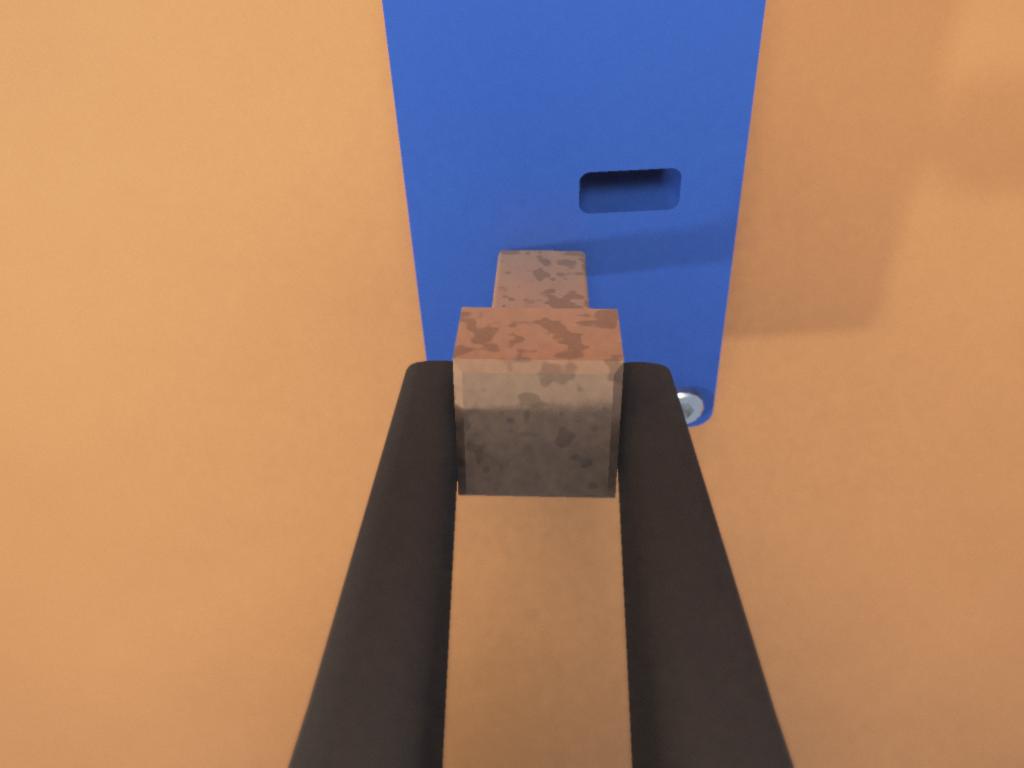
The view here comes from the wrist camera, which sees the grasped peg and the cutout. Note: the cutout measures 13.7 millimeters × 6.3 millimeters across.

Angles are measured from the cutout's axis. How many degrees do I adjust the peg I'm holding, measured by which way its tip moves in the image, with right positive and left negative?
-2°

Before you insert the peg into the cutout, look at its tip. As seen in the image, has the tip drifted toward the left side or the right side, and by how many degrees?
The right side, 2 degrees

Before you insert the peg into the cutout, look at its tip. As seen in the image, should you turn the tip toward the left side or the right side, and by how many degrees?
The left side, 2 degrees

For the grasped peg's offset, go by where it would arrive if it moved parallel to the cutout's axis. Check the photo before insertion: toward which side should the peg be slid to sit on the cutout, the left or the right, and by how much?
The right, 14 mm

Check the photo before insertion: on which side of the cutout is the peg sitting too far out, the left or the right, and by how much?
The left, 14 mm

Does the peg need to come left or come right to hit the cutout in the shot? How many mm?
Right, 14 mm

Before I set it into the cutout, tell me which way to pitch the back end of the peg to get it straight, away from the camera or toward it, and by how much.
Away from the camera by 10°

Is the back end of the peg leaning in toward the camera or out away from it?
toward

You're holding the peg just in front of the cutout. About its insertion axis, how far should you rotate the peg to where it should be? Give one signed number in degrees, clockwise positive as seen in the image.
-2°

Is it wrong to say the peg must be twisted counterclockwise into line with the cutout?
No

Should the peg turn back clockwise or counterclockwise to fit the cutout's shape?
counterclockwise

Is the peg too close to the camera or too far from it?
Too far

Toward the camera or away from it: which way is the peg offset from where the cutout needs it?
Away
